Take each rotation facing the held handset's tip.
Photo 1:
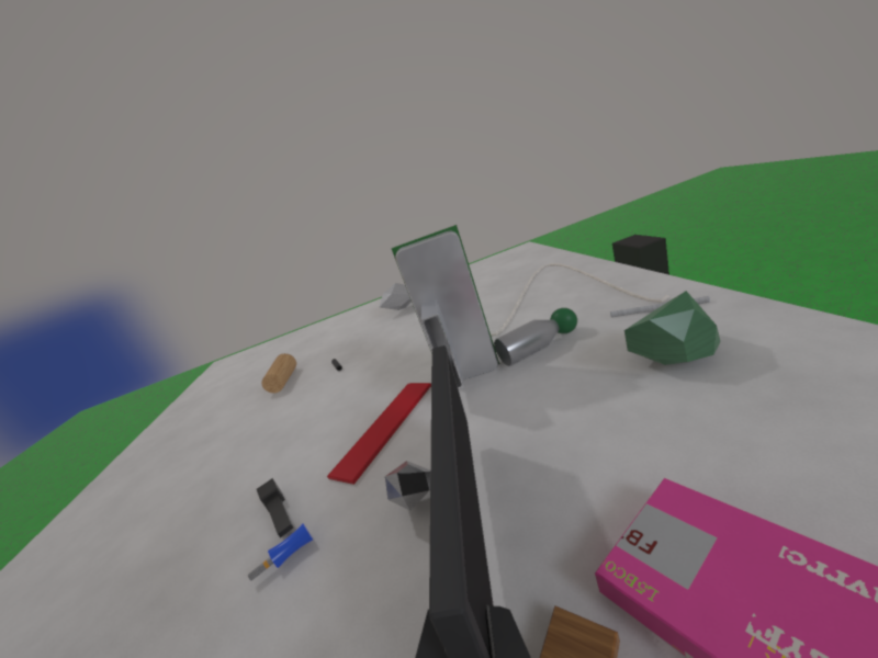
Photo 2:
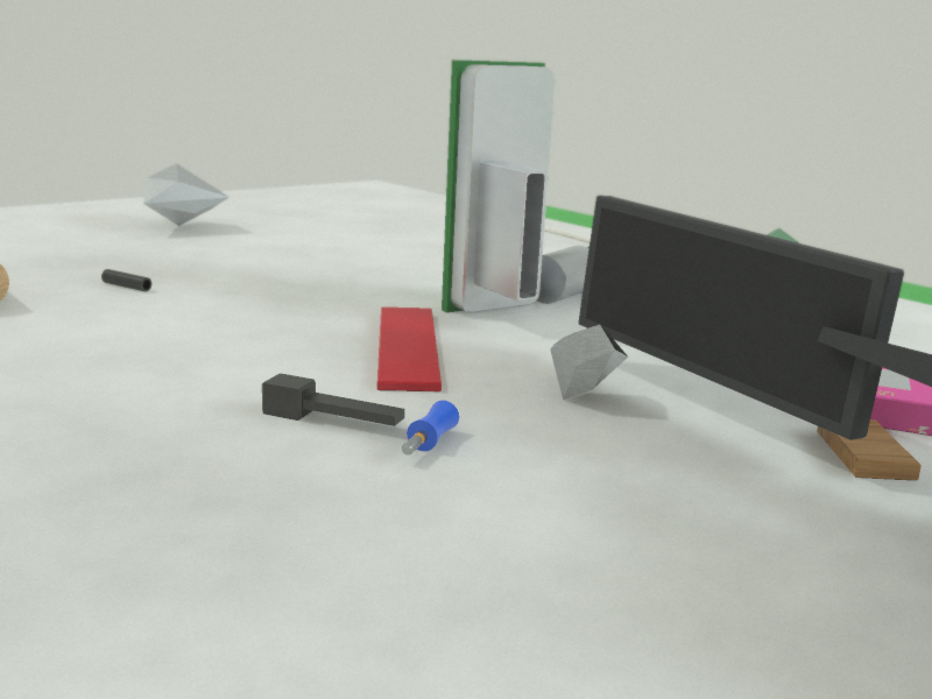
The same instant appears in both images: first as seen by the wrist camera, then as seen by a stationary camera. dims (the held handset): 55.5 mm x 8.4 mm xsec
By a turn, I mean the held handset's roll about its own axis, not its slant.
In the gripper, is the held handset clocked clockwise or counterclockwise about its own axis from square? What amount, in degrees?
15.4 degrees clockwise
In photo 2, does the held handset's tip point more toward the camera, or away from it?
Away
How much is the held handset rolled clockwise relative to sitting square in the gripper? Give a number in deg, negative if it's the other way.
15.4
